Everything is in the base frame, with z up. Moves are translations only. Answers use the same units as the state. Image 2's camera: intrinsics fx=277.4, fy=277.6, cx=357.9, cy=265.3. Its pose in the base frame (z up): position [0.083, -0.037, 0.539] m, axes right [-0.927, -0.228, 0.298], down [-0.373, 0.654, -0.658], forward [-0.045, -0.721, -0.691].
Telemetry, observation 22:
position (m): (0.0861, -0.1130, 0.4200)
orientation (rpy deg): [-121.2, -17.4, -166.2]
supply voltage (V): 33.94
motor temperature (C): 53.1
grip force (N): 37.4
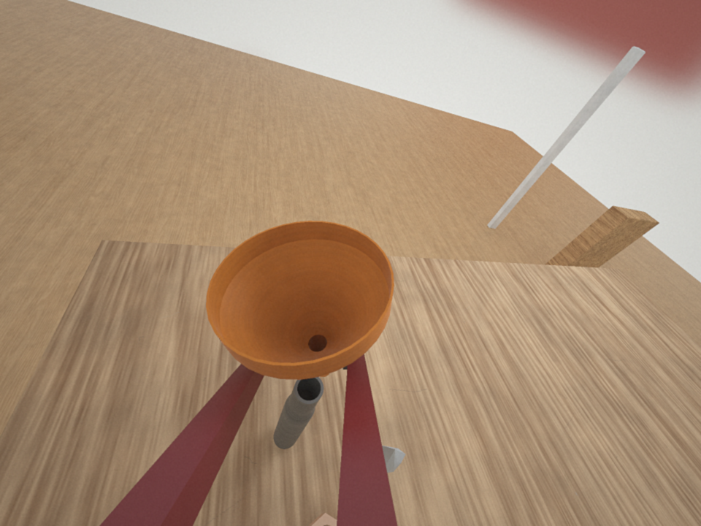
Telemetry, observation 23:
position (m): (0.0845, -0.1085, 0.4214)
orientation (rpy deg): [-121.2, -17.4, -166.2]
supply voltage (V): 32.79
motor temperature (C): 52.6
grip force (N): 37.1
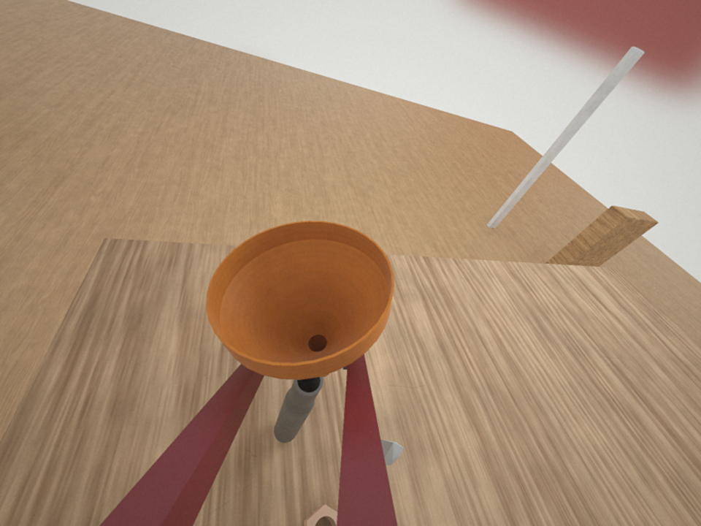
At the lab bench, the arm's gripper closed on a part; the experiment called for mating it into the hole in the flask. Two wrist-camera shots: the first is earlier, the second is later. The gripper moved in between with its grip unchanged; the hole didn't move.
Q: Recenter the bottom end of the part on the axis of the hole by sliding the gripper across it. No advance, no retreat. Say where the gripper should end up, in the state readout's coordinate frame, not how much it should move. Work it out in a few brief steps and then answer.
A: Now at (0.0845, -0.1085, 0.4214)
Move by (0.0051, 0.0040, 0.0000)
x: 0.0845 + 0.0051 = 0.0896
y: -0.1085 + 0.0040 = -0.1045
z: 0.4214 + 0.0000 = 0.4214
Final answer: (0.0896, -0.1045, 0.4214)
